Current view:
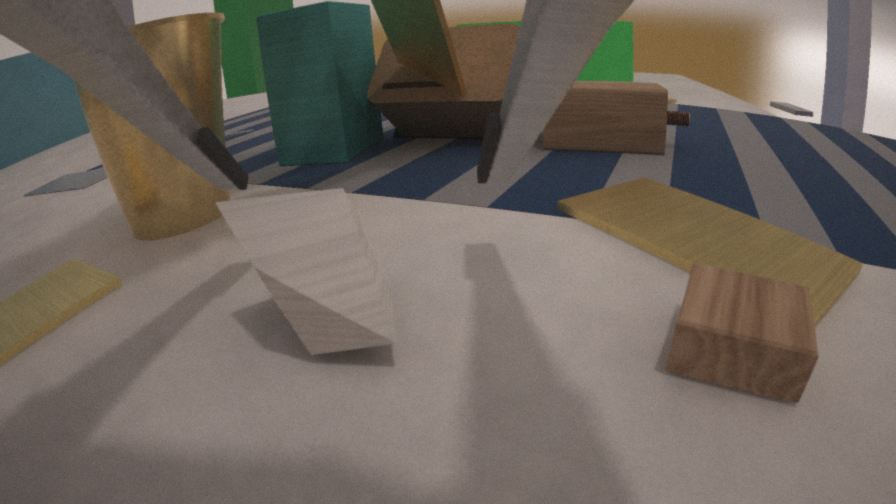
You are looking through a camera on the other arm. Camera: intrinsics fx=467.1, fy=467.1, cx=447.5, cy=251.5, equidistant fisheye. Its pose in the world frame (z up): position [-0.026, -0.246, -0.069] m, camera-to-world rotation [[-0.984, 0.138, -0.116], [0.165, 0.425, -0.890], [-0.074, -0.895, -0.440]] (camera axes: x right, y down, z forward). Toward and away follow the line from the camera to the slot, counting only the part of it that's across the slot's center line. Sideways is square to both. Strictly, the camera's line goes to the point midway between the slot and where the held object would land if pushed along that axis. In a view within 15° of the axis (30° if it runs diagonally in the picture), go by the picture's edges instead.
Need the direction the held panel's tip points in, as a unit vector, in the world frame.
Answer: [-0.26, -0.64, -0.72]
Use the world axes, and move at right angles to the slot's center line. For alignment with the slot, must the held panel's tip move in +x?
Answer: yes
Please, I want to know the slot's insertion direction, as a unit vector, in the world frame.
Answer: [-0.41, -0.63, -0.66]
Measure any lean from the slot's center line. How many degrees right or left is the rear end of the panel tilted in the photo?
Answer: 10° right.
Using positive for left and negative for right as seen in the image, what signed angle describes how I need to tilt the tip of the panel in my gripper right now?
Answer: -10°
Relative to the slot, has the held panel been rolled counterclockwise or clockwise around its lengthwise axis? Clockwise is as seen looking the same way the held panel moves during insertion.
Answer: clockwise
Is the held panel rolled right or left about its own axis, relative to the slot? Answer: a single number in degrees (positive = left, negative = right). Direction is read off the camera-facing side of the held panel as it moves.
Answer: 27
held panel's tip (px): (431,76)
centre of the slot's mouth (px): (420,84)
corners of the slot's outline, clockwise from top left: (383,83), (462,79), (460,86), (381,89)
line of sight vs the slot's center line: 43 degrees
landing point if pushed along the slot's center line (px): (432,78)
